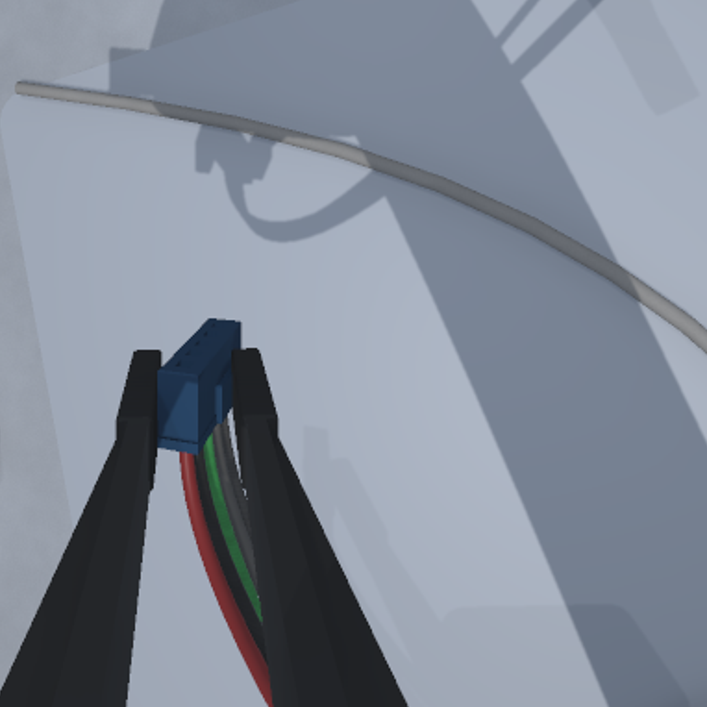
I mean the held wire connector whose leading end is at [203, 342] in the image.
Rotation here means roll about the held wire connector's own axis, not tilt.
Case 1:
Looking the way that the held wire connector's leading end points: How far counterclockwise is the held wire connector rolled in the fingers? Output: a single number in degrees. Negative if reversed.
19
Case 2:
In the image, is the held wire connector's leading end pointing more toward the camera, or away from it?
toward
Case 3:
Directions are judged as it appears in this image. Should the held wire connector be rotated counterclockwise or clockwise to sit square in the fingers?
counterclockwise
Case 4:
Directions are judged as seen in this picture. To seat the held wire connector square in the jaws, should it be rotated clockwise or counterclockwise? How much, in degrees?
counterclockwise, 19°
